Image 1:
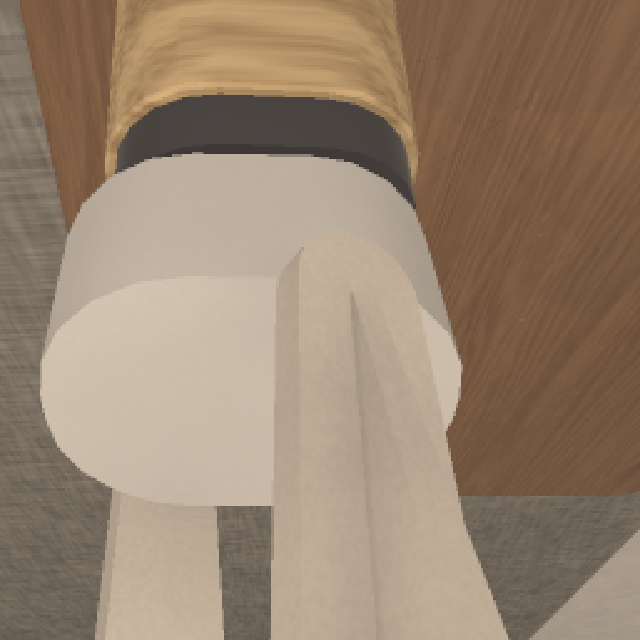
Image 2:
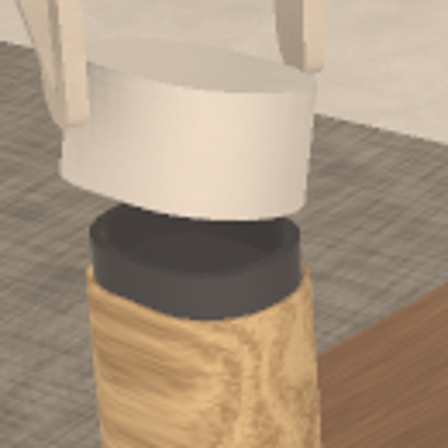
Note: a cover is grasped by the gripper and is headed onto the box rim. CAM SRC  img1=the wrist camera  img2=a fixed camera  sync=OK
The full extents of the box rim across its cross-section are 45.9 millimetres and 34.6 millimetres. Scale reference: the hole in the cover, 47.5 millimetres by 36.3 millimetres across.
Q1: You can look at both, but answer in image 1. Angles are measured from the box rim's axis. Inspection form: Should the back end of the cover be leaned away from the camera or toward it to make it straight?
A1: The back end should be leaned 15° away from the camera.
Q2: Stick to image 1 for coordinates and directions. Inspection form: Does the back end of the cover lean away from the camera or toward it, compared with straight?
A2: The back end leans 15° toward the camera.
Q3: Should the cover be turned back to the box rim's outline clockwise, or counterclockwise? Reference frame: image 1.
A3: clockwise
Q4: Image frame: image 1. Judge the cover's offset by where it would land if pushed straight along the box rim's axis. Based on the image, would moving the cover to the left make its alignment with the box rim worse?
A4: Yes
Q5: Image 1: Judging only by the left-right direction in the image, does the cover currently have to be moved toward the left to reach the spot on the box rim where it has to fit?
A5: No
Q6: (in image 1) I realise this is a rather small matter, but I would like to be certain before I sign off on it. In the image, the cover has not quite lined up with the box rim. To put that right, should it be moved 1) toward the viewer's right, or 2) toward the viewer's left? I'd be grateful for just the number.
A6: 1
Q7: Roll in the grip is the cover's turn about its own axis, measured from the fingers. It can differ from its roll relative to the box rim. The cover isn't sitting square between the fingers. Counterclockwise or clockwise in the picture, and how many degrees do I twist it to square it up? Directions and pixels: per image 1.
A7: Clockwise, 25°
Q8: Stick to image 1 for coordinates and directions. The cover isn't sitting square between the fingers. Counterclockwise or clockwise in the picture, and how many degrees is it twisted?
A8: Counterclockwise, 25°
